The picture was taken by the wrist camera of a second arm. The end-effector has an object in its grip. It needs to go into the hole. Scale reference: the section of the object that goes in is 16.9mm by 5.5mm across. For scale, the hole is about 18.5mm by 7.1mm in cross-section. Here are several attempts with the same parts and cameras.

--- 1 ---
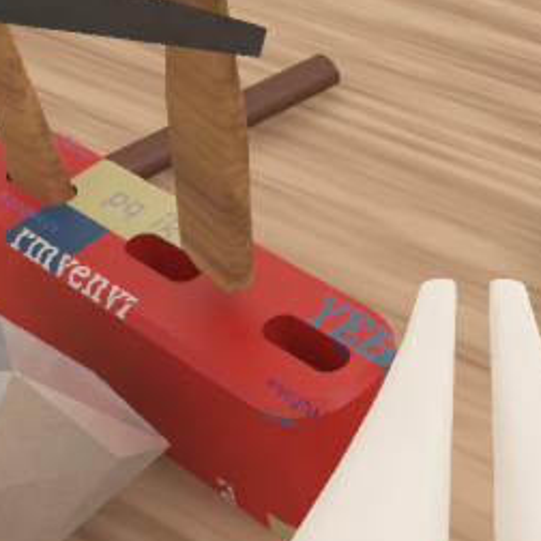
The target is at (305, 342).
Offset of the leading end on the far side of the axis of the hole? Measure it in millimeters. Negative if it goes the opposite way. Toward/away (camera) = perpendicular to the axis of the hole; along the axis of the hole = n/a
17

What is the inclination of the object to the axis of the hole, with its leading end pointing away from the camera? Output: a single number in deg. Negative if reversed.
8

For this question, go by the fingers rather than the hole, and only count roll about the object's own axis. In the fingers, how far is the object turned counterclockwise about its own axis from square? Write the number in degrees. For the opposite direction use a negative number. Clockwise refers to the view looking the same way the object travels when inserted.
-4
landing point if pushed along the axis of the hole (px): (222, 291)

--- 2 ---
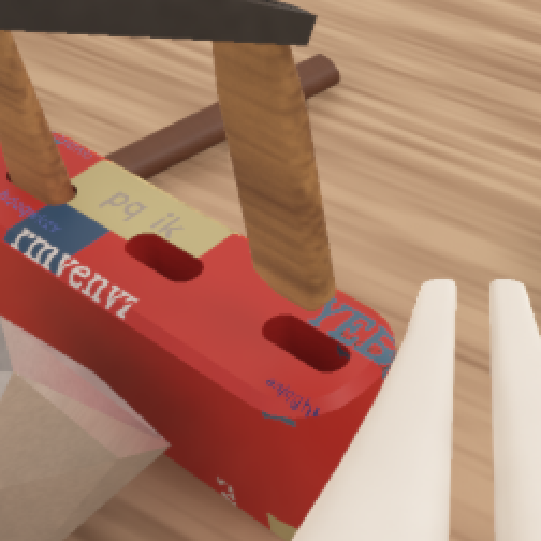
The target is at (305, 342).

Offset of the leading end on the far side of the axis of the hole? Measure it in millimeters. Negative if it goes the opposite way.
0

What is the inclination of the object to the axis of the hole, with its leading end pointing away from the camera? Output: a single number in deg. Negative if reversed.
0
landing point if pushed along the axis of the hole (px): (306, 342)

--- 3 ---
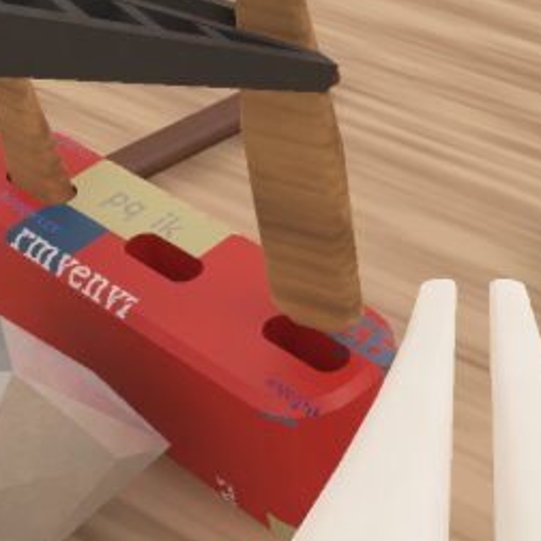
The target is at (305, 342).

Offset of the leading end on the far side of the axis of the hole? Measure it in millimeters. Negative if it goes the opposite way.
2

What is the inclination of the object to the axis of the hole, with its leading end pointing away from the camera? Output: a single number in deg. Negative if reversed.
1

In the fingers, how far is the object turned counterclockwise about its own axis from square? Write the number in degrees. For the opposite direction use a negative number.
27
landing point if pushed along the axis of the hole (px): (321, 332)

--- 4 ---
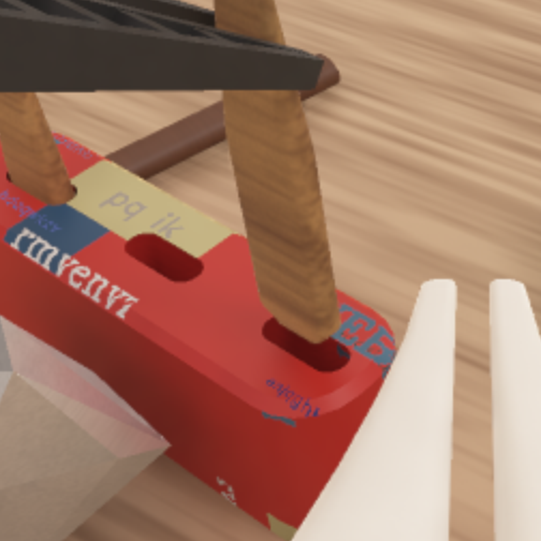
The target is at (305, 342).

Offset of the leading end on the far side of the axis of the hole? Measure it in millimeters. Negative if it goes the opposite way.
0

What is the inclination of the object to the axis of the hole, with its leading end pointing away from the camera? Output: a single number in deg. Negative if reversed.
0

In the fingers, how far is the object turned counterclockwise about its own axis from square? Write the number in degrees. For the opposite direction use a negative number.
0
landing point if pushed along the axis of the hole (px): (305, 342)

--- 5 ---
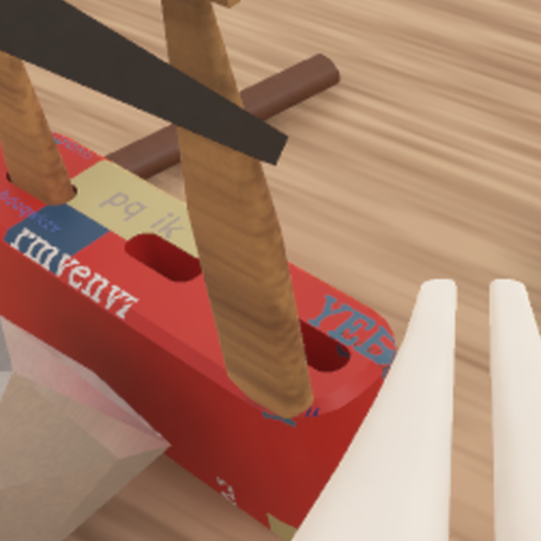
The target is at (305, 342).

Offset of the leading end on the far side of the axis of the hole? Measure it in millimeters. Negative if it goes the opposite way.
-12

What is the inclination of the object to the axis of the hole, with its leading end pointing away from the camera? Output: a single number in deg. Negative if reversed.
1

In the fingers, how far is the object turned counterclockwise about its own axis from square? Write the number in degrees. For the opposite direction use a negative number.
2
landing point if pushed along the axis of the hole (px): (273, 402)

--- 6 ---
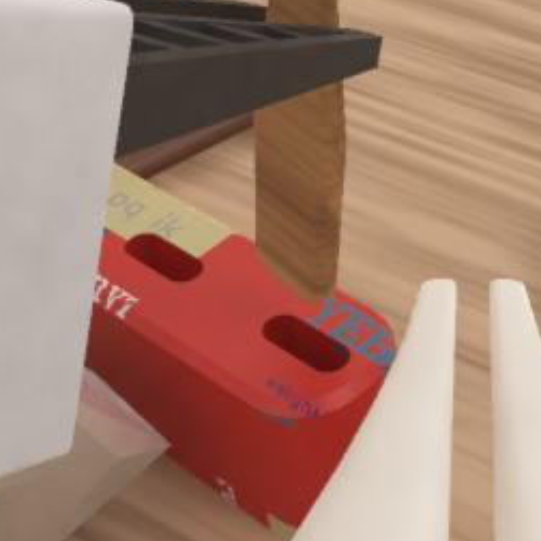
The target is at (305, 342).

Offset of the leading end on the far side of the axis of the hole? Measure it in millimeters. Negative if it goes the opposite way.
5

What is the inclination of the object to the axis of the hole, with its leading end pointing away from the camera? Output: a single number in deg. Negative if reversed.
11

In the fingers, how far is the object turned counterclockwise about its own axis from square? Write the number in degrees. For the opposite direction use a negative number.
-12
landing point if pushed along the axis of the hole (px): (302, 322)
